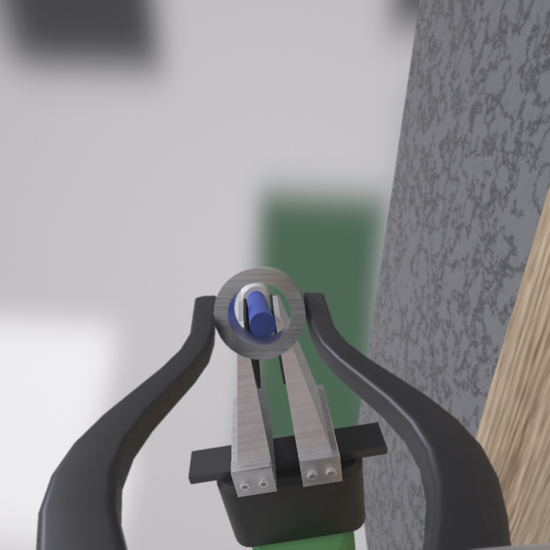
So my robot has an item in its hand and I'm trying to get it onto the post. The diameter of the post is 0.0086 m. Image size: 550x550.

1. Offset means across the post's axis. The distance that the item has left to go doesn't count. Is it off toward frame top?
Yes
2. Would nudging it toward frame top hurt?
Yes
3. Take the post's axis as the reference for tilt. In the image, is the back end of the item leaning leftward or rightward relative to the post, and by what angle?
Leftward, 8.1°
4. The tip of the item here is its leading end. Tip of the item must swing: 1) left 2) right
1
